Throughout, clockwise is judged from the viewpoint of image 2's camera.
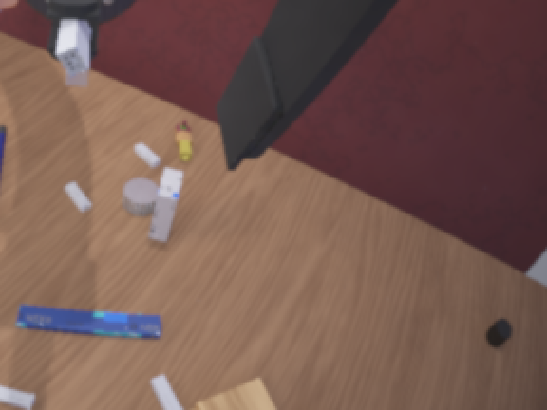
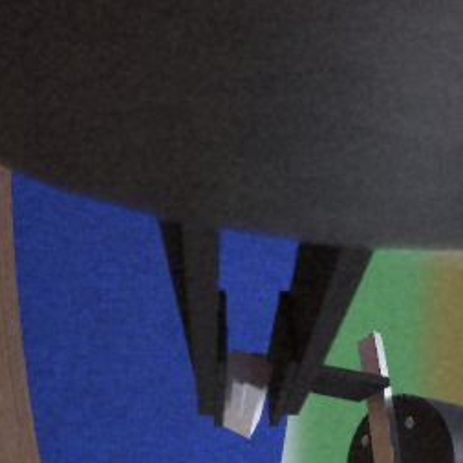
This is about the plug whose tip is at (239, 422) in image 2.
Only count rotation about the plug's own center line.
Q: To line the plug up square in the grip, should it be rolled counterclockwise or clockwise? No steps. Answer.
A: counterclockwise
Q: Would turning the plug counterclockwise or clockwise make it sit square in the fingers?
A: counterclockwise
